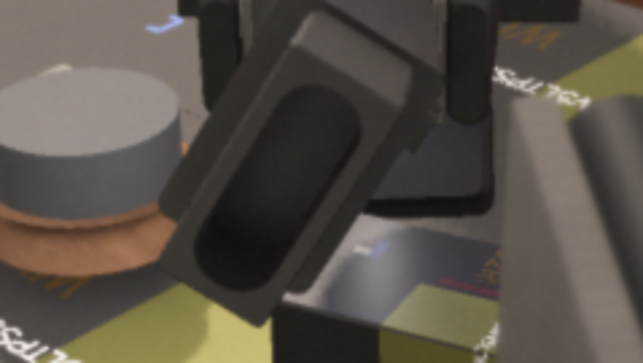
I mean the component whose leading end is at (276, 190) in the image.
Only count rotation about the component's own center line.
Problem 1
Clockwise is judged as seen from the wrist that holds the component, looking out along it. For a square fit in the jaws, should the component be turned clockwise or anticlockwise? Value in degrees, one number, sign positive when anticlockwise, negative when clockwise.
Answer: -32
